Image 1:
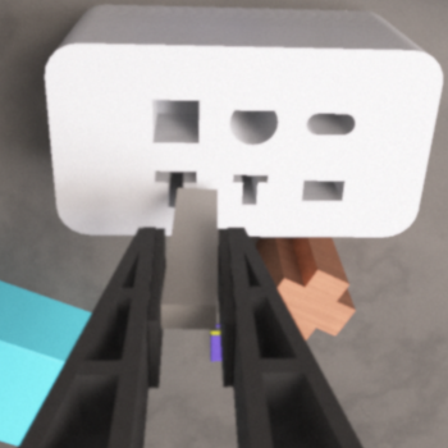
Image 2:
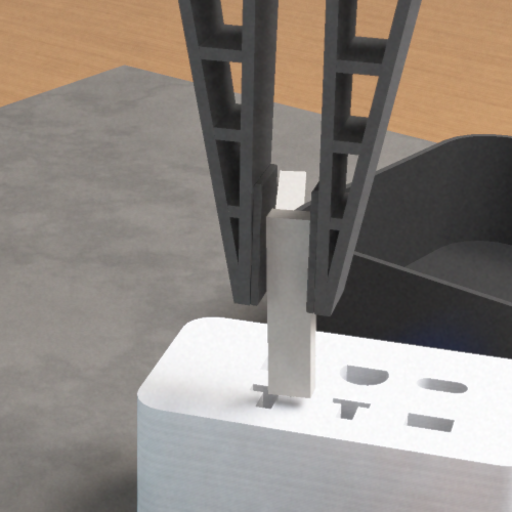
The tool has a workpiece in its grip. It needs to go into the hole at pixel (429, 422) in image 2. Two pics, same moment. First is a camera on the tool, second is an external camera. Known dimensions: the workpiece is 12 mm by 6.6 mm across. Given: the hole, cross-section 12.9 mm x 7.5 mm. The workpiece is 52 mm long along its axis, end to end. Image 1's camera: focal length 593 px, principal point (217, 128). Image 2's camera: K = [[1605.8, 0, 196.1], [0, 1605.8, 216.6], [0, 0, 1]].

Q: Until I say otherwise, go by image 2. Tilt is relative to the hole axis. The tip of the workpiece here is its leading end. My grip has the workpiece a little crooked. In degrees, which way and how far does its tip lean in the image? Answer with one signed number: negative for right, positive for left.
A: -2°
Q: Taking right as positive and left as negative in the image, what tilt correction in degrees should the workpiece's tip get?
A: -2°
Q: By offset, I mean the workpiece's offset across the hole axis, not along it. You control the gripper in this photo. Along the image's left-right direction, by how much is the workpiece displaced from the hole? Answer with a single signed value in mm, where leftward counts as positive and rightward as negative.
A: +38 mm
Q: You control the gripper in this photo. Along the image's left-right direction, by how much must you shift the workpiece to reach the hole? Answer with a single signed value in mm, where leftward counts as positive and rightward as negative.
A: -38 mm
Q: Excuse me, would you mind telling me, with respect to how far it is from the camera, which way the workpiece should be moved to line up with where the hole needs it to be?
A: Nearer the camera
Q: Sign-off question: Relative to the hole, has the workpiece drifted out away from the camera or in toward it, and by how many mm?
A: Out away from the camera, 6 mm
